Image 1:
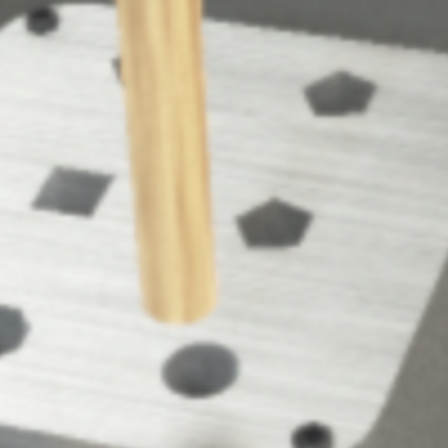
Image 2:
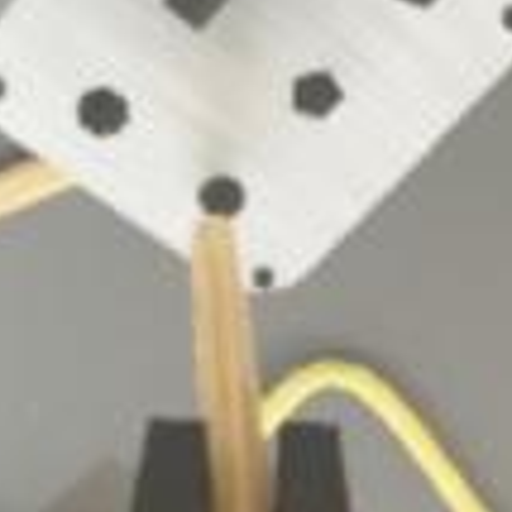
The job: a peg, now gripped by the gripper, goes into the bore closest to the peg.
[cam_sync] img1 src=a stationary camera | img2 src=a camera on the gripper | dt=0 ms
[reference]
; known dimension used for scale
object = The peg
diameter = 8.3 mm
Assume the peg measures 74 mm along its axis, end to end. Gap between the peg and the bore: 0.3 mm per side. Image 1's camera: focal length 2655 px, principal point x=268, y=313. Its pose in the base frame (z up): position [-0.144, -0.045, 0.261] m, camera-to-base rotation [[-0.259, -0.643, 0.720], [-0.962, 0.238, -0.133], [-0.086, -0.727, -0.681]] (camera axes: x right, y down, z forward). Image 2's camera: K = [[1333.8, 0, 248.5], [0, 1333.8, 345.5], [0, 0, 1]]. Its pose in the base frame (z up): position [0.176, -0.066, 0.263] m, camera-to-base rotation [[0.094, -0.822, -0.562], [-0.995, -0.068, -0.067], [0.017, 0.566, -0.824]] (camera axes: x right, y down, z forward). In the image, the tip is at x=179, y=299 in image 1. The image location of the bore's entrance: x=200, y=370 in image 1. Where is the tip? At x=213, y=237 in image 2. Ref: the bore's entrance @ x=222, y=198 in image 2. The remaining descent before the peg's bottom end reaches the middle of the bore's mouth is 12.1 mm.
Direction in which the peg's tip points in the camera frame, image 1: [0.03, 0.74, 0.68]

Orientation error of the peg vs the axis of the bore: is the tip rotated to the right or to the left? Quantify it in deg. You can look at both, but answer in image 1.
Left, 3 degrees

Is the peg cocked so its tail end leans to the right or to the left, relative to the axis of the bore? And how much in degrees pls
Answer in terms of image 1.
Right, 3 degrees
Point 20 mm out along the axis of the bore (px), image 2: x=222, y=257
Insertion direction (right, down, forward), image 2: [-0.02, -0.57, 0.82]
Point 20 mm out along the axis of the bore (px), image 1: x=181, y=235
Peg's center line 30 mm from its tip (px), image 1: x=163, y=76
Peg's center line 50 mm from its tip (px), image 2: x=232, y=423
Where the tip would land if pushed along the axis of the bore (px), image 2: x=213, y=203
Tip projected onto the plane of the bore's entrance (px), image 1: x=191, y=379
